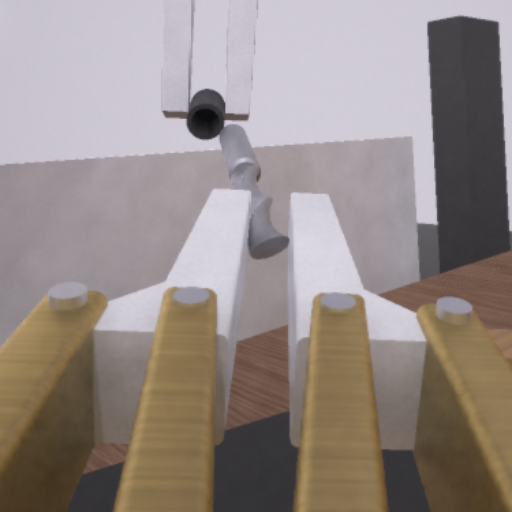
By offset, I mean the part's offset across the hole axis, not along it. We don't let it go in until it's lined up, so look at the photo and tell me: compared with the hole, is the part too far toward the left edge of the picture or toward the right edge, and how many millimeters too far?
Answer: Toward the right edge, 8.5 mm
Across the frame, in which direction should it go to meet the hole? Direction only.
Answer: left
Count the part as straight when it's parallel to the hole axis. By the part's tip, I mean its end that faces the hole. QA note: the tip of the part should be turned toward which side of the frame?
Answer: Right
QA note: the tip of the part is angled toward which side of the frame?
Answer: Left
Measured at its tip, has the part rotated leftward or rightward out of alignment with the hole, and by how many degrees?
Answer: Leftward, 5°
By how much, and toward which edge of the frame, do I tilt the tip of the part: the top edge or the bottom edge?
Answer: 2° toward the bottom edge
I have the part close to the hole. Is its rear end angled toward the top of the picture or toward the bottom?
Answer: Bottom
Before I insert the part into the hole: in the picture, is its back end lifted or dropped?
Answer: Dropped
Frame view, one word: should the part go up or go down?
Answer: up
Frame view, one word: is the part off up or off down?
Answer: down
